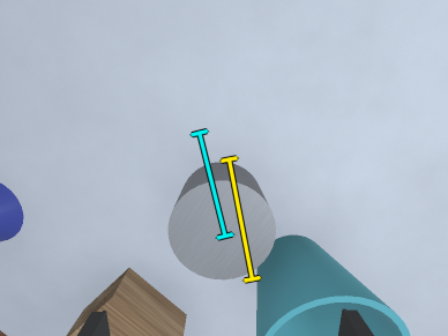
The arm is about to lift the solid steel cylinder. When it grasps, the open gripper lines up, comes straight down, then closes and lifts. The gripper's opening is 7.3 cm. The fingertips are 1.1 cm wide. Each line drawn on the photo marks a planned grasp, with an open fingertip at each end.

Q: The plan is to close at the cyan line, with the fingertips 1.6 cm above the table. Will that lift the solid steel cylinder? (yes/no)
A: no
